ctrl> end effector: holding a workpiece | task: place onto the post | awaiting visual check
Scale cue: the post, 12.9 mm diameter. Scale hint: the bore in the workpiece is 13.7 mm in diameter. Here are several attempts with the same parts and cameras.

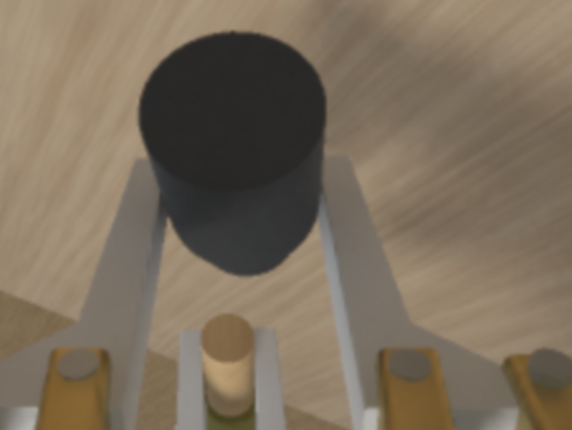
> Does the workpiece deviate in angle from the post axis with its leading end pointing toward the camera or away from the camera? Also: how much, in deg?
11 deg away

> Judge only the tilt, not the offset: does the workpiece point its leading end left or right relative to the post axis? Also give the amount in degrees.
3 deg right
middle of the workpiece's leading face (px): (247, 228)

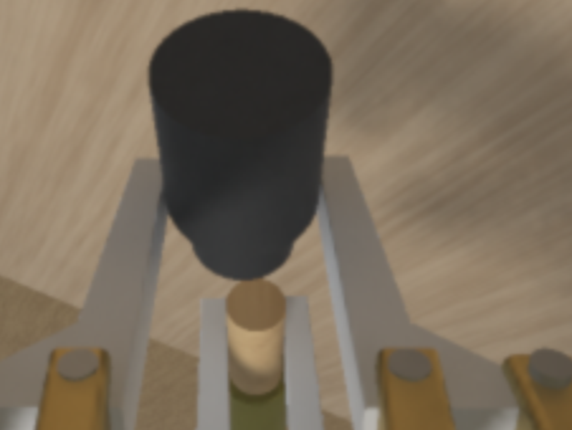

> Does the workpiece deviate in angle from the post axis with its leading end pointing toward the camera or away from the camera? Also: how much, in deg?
0 deg

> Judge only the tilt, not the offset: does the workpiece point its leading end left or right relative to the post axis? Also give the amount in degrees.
0 deg
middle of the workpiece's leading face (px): (242, 236)

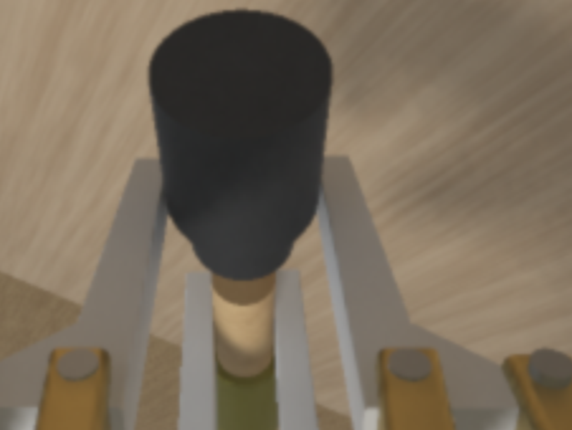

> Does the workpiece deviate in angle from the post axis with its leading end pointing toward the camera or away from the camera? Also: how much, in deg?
0 deg

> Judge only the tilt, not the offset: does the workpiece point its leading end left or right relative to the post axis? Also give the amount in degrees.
0 deg
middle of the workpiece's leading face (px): (242, 236)

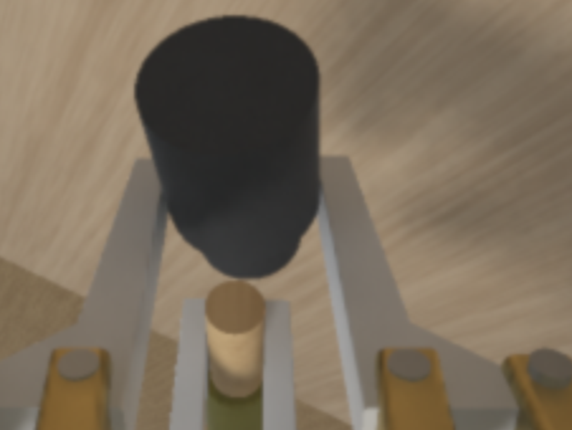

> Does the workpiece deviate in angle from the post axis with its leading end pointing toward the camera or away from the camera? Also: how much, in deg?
3 deg away

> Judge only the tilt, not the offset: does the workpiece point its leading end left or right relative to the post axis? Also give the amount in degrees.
5 deg right
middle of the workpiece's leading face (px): (249, 234)

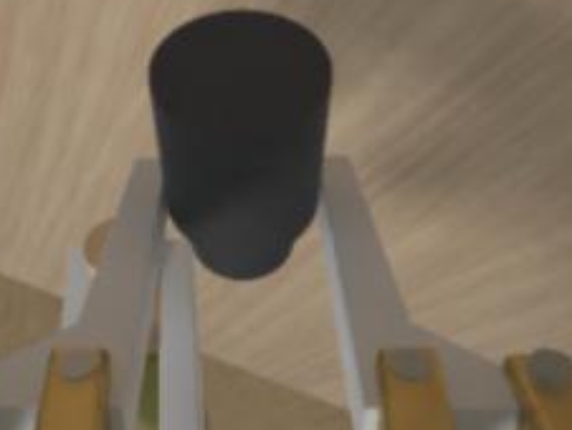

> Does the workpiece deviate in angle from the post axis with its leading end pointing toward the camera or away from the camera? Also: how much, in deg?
1 deg away

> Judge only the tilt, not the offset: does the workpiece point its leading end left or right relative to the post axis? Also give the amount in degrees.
2 deg left
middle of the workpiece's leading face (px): (242, 236)

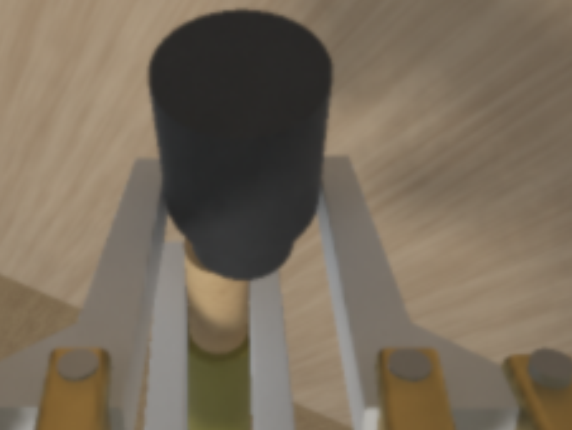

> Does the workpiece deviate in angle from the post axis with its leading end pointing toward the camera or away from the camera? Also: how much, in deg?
0 deg

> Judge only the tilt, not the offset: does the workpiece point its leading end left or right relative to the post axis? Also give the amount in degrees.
2 deg right
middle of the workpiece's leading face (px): (242, 236)
